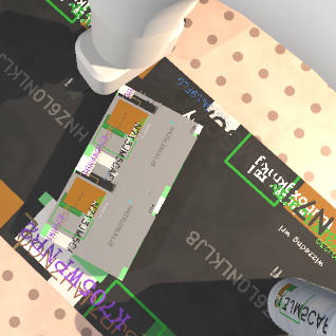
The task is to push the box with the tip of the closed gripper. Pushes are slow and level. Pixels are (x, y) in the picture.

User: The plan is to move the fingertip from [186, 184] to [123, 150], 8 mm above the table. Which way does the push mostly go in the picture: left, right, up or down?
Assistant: left

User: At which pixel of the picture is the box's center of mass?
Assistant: [121, 180]

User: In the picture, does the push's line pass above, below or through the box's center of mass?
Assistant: Above it

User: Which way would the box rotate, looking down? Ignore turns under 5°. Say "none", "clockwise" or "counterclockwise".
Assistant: counterclockwise
